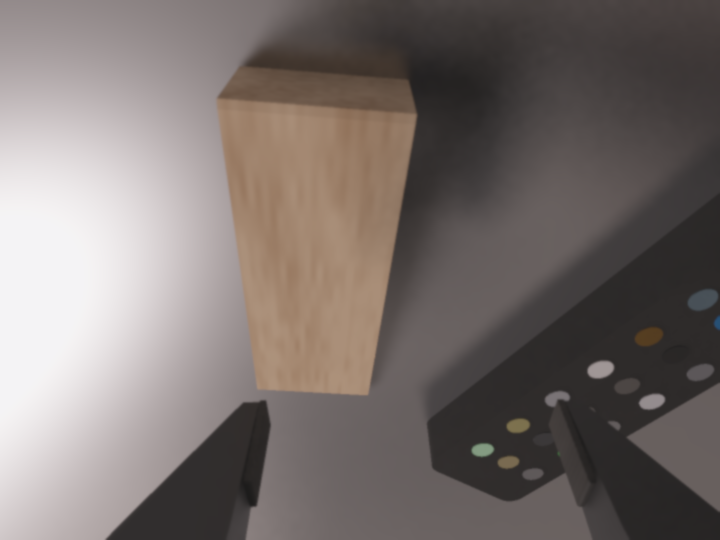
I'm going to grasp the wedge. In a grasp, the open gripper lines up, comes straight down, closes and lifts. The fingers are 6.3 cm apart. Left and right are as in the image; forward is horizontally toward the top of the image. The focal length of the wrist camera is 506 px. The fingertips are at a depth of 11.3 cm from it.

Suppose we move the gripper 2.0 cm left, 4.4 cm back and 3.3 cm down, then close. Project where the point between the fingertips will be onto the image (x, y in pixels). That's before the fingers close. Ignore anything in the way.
(333, 414)

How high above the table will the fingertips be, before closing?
1.1 cm

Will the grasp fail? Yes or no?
Yes
